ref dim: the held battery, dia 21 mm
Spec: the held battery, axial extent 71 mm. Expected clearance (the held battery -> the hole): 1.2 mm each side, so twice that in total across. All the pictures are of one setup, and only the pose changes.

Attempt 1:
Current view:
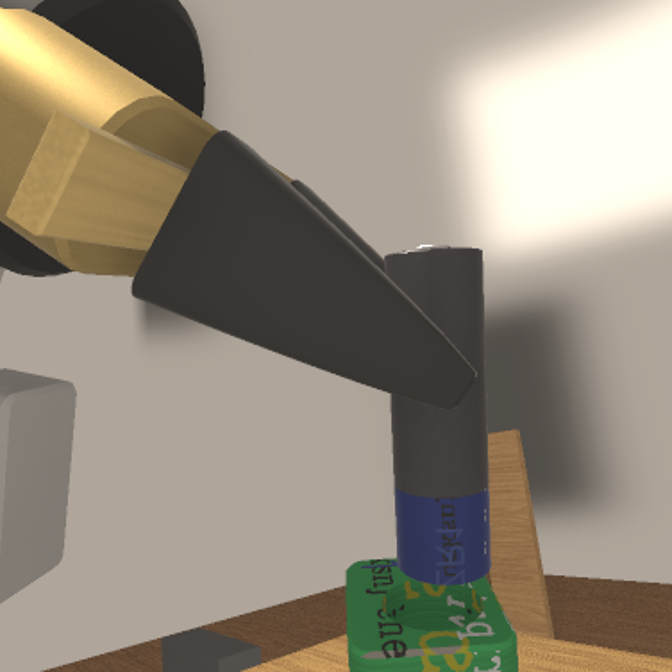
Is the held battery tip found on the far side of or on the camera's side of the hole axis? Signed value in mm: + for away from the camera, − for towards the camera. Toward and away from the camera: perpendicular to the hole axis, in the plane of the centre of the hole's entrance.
-2.2
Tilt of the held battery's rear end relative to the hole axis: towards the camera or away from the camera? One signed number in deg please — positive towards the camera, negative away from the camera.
0
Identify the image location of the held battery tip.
(443,563)
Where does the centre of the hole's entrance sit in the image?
(431,602)

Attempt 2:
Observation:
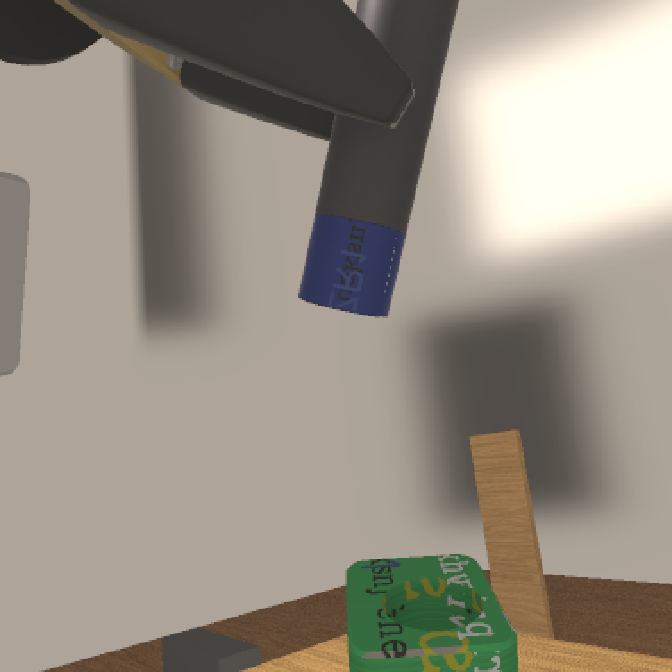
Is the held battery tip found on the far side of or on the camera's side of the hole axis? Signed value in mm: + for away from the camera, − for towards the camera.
2.7
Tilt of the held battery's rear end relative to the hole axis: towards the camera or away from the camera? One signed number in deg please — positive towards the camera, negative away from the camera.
2
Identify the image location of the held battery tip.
(342,308)
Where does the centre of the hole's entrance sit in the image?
(431,602)
